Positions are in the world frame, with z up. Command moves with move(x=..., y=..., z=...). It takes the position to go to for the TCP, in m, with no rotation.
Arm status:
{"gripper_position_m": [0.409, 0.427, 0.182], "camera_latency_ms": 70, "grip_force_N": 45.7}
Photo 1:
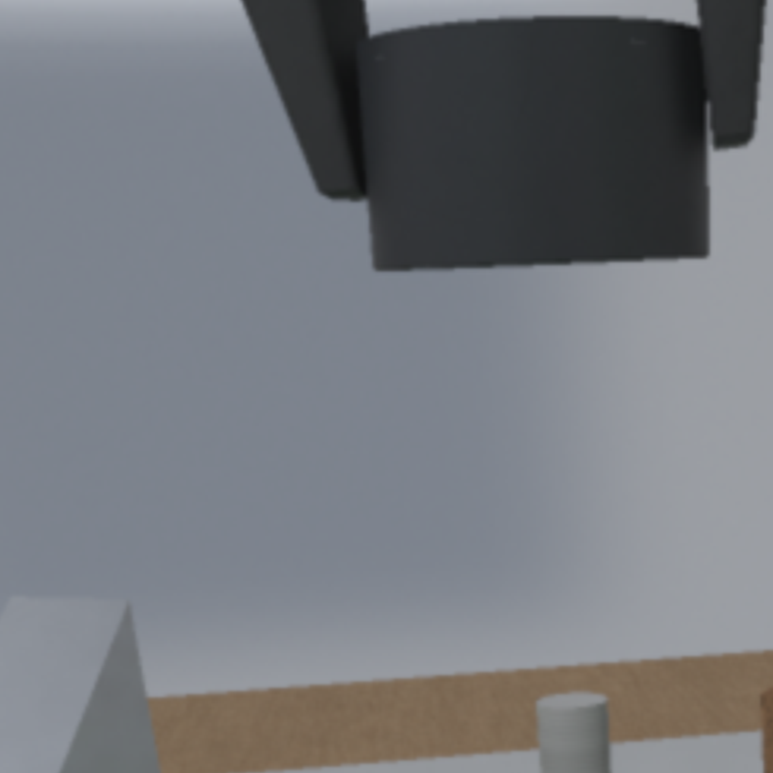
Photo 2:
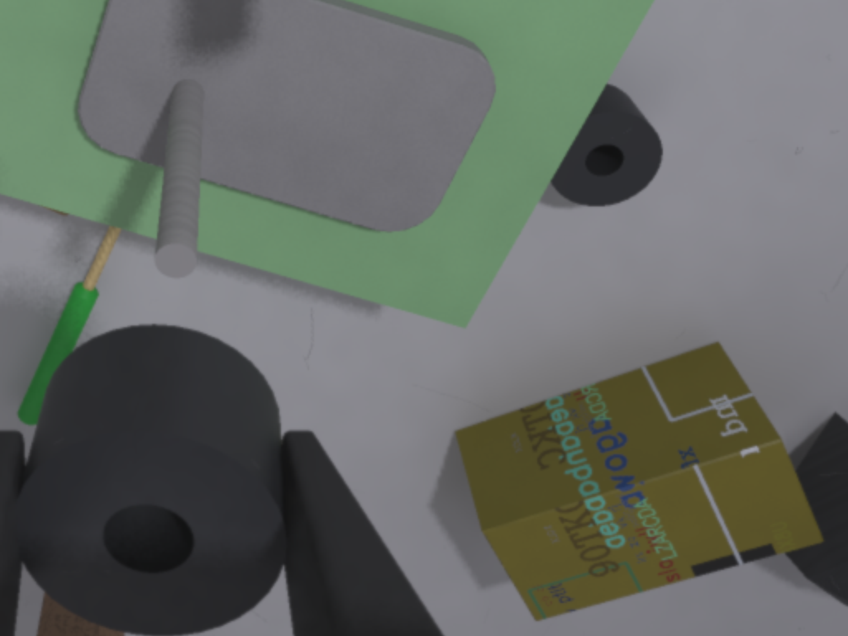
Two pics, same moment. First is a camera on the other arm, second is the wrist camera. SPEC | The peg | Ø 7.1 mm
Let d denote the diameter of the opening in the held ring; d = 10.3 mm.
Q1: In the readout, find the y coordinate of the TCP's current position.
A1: 0.427 m
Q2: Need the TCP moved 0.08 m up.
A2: move(x=0.409, y=0.427, z=0.262)
